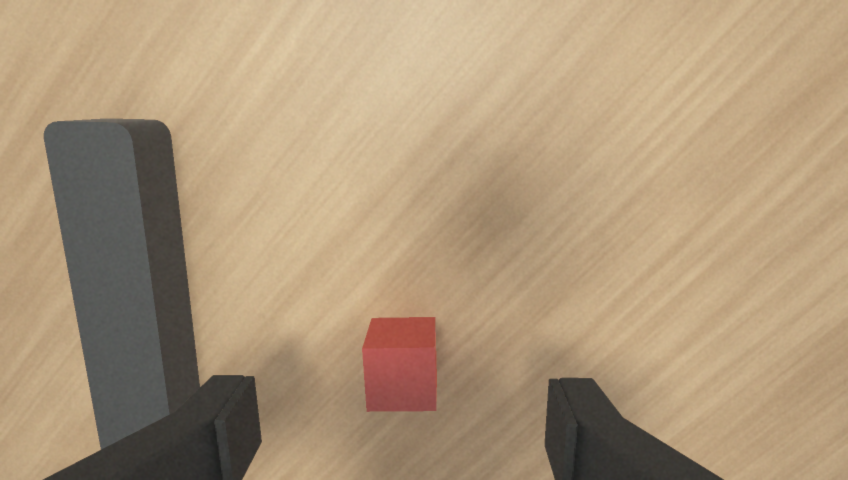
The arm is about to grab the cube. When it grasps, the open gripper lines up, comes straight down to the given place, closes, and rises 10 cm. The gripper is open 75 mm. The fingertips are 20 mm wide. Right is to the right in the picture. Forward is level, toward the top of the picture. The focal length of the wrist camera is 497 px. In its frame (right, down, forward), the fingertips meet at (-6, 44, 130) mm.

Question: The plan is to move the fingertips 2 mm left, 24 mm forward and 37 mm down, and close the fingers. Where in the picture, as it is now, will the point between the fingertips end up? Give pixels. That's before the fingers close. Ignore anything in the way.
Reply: (403, 275)

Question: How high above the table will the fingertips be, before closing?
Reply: 4 mm

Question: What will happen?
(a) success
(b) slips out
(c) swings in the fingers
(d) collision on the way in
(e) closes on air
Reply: e

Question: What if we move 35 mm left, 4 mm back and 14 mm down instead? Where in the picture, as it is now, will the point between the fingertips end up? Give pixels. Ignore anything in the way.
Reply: (285, 391)

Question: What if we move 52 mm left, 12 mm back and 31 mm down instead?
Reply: (252, 383)

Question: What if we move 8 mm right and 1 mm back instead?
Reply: (430, 414)

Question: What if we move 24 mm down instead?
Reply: (406, 364)

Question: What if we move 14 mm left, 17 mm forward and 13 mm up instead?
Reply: (332, 378)

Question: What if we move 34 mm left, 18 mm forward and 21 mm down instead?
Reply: (290, 311)

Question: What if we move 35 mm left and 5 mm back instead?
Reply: (270, 423)
